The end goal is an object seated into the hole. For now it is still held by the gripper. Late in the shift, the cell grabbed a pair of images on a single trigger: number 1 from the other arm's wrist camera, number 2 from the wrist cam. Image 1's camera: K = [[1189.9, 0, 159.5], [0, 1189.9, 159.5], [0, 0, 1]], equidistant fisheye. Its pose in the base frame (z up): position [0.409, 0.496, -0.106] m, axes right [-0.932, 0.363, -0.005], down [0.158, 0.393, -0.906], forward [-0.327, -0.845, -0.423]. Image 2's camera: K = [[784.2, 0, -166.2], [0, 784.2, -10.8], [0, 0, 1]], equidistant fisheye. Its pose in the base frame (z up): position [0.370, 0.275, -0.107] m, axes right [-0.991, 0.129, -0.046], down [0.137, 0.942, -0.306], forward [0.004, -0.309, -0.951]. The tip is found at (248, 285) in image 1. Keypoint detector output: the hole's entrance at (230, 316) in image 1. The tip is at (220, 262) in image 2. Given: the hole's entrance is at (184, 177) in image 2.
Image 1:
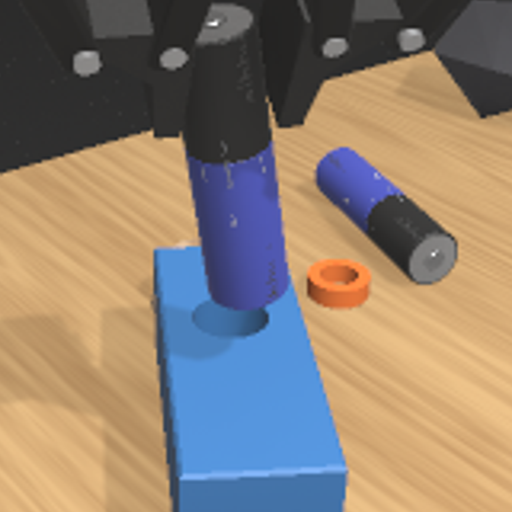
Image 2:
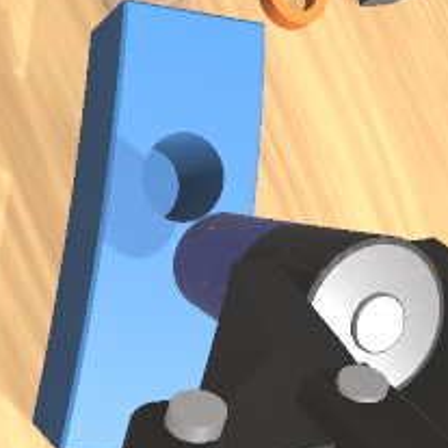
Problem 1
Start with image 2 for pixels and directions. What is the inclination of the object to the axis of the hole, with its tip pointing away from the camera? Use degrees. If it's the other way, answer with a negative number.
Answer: 10
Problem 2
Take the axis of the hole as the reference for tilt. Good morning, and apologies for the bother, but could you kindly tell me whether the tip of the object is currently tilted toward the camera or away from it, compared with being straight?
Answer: Away
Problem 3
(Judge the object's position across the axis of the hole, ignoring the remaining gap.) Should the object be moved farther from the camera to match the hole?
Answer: Yes
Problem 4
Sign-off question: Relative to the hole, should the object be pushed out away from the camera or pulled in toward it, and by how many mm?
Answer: Out away from the camera, 1.4 mm
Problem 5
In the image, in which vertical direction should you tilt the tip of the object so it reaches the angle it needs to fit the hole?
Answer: Down
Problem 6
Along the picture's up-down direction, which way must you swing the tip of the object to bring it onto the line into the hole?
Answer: Downward
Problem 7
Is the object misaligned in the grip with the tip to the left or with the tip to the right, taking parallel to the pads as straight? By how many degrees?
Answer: Right, 10°
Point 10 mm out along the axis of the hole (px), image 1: (231, 281)
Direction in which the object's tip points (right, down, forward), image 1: [0.15, 0.84, 0.52]
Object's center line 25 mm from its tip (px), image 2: (262, 278)
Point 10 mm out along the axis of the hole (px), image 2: (203, 172)
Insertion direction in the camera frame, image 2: [0.05, 0.31, 0.95]
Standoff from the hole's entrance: 19.2 mm
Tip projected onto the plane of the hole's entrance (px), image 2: (181, 260)
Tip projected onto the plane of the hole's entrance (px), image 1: (245, 356)
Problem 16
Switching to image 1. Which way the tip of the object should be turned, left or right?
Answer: It should be turned to the left.
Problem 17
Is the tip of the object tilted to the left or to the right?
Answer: The tip is tilted to the right.
